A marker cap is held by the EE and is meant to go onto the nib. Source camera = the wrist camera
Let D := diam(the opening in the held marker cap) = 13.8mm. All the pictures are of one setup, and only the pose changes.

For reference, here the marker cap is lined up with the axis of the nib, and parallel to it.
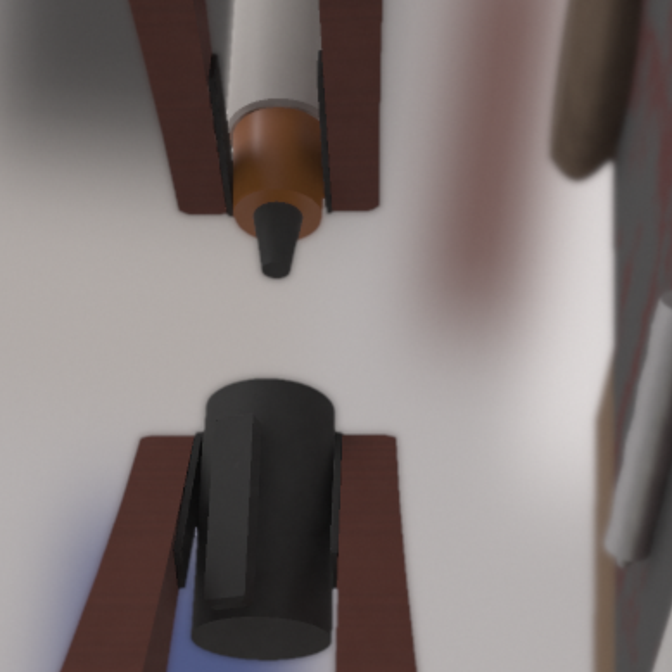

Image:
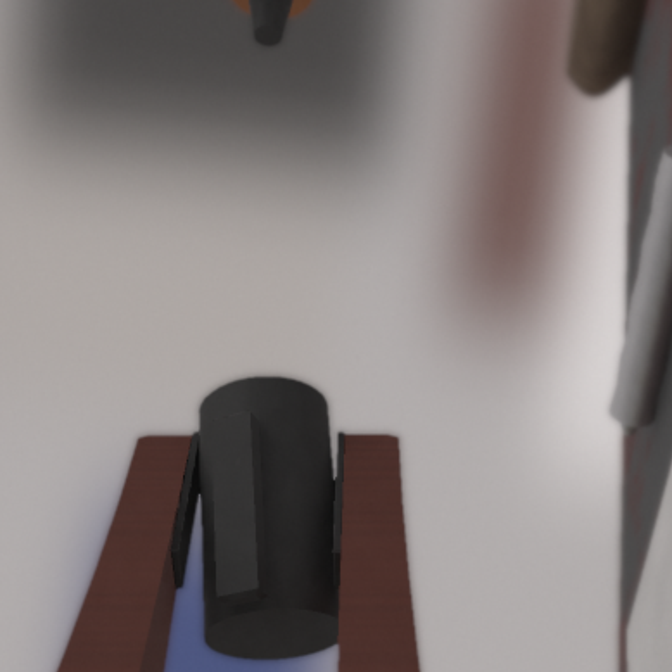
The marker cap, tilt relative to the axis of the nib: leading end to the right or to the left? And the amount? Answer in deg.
5.5° left
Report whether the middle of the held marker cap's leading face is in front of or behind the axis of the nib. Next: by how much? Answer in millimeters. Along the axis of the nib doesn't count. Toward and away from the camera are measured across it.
11 mm behind
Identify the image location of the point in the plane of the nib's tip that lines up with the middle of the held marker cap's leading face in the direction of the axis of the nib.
(282, 94)
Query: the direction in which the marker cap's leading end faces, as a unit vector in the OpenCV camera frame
[-0.07, -0.87, 0.49]

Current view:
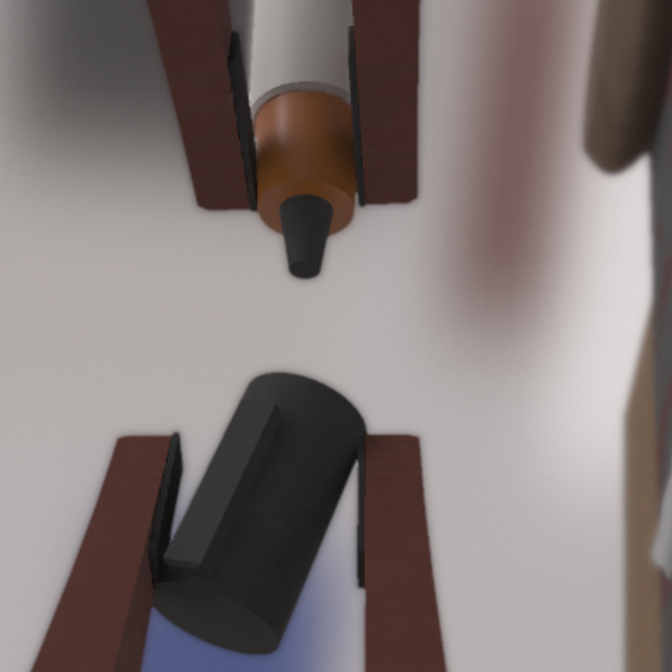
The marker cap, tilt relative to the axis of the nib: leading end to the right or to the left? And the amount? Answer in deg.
19.7° right
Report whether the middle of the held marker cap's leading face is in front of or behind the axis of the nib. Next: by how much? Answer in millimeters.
13 mm behind
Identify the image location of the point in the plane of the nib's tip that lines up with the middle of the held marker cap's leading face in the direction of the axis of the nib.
(309, 326)
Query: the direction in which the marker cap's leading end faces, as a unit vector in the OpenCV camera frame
[0.35, -0.80, 0.49]

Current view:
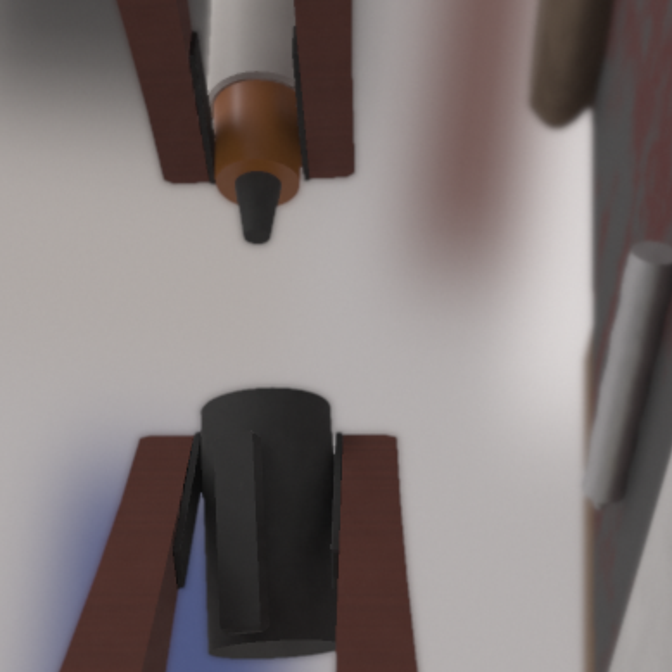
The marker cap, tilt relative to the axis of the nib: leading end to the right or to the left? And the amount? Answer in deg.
3.6° left
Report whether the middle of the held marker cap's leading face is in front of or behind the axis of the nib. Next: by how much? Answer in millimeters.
8 mm in front
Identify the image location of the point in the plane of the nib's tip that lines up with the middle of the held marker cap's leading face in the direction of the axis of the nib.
(269, 204)
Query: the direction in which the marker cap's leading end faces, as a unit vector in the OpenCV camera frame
[-0.06, -0.96, 0.29]

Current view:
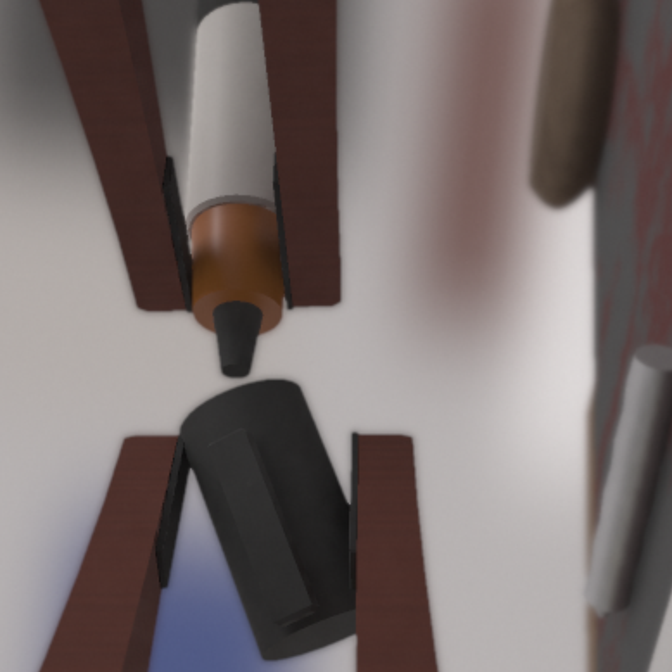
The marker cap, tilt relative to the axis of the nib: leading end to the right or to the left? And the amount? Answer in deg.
21.5° left
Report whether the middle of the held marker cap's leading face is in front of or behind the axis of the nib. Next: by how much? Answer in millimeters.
5 mm in front
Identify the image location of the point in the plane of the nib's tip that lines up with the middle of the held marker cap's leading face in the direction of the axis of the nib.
(242, 353)
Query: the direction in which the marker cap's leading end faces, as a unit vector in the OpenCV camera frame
[-0.36, -0.88, 0.32]

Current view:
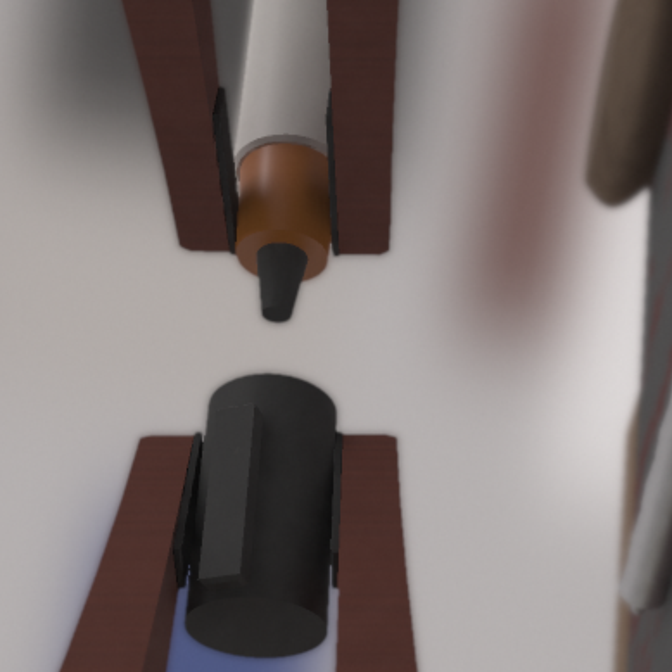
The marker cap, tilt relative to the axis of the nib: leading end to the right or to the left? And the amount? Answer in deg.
0.9° left
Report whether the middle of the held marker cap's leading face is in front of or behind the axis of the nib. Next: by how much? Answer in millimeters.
4 mm behind
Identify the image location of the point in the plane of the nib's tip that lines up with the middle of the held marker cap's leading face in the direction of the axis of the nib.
(280, 331)
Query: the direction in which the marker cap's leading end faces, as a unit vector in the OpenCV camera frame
[0.04, -0.84, 0.55]

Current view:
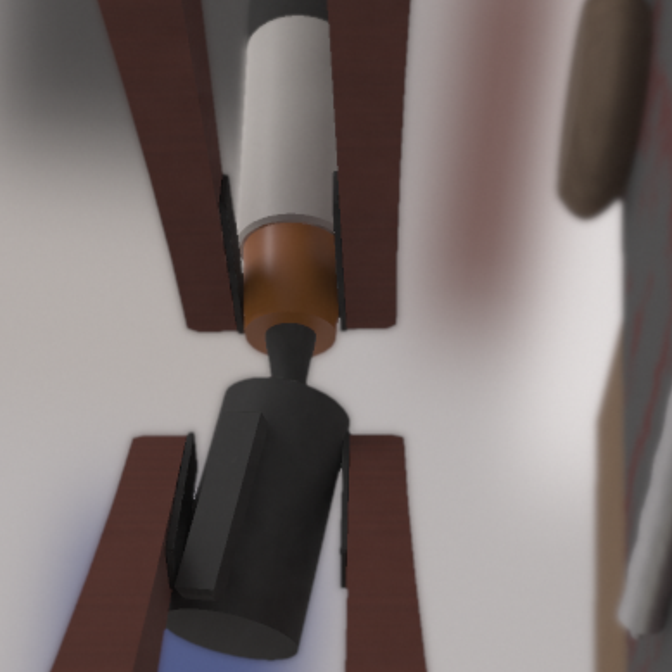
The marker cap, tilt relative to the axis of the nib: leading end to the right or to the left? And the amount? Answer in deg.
11.1° right
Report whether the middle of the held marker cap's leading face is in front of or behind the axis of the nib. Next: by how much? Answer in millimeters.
2 mm in front
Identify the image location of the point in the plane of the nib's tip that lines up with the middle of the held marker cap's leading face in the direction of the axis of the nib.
(288, 389)
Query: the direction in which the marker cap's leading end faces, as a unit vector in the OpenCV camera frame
[0.21, -0.88, 0.44]
